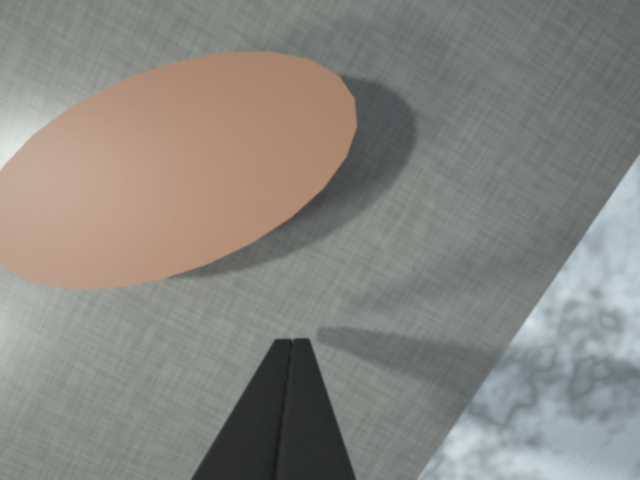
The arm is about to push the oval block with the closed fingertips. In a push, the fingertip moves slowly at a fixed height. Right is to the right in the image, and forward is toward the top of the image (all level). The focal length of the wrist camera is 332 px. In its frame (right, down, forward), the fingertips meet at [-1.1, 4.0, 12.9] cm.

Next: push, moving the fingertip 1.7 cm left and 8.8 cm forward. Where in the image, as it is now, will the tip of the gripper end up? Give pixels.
[240, 103]

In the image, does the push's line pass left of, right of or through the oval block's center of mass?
Right of it

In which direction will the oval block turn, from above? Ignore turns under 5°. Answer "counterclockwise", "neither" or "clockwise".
counterclockwise
